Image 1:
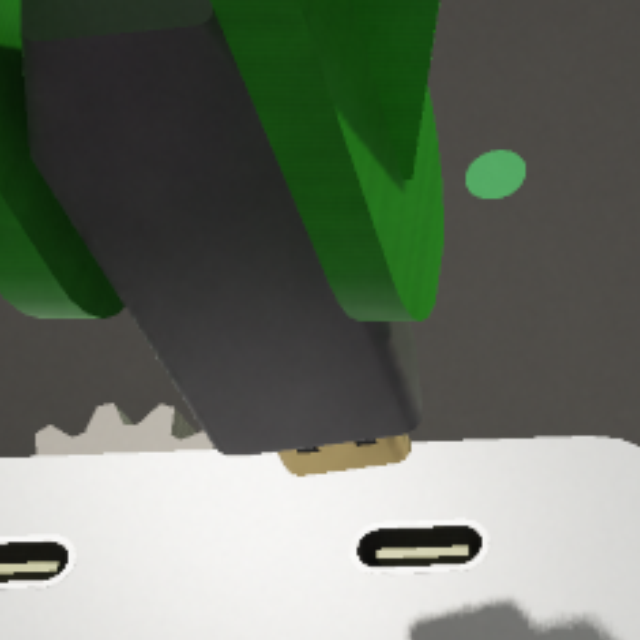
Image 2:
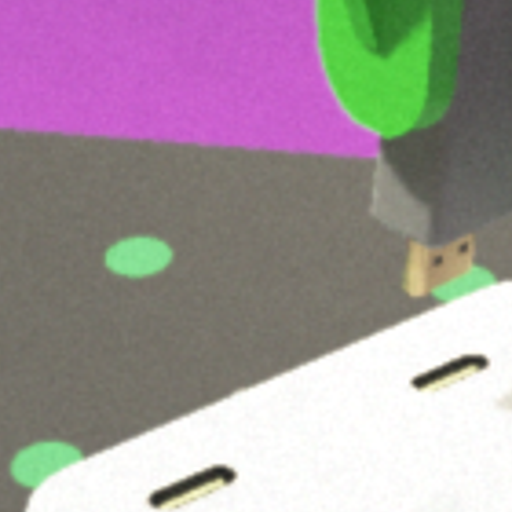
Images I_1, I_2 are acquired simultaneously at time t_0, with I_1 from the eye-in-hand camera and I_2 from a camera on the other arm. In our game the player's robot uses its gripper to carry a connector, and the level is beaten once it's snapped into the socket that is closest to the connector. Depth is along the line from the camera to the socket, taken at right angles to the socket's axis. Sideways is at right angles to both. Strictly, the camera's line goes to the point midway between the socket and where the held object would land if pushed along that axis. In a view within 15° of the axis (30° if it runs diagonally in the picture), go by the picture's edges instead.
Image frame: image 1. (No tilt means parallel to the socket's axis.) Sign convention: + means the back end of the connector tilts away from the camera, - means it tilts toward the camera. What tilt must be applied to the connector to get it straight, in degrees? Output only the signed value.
+2
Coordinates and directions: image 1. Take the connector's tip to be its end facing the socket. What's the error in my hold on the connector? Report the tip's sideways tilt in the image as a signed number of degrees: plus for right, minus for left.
-3°
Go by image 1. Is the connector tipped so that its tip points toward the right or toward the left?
Its tip points toward the left.
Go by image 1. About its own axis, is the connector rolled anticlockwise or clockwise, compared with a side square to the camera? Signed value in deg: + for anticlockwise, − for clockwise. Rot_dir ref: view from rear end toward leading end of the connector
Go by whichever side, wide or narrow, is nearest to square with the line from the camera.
-18
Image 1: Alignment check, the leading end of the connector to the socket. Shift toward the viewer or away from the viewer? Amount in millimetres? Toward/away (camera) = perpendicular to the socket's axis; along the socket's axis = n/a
toward, 1.5 mm
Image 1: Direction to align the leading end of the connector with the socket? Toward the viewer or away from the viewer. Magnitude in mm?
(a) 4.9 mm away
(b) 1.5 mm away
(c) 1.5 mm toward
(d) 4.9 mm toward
c
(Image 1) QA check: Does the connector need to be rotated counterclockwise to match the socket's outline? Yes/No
No
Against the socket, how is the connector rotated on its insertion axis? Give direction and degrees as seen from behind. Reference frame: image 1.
Anticlockwise 9°
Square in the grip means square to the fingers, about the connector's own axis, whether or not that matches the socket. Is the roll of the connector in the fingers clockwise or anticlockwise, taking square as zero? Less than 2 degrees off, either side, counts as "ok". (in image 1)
anticlockwise
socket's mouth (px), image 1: [419, 546]
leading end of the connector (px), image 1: [348, 456]
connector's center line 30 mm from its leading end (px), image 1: [181, 120]
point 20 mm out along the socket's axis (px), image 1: [322, 380]
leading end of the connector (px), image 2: [437, 279]
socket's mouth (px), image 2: [450, 372]
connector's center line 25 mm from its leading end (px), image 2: [465, 37]
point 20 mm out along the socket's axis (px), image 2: [460, 191]
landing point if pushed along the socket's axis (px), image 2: [431, 374]
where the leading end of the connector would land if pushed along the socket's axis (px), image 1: [398, 537]
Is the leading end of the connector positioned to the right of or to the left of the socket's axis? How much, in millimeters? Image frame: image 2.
left, 1.7 mm
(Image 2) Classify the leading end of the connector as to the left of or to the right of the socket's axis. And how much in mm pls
left, 1.7 mm
